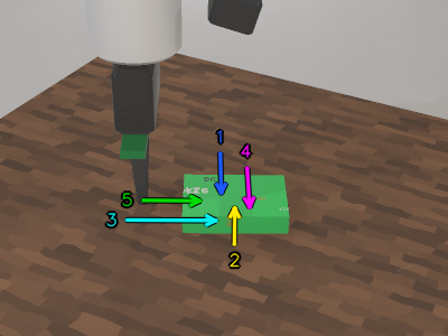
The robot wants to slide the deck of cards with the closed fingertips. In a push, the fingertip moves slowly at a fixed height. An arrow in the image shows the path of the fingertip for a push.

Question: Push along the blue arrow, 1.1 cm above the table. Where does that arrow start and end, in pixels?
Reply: From (220, 153) to (221, 192)

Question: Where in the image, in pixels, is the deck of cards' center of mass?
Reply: (234, 203)

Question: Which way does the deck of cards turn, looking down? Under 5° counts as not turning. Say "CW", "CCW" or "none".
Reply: CCW
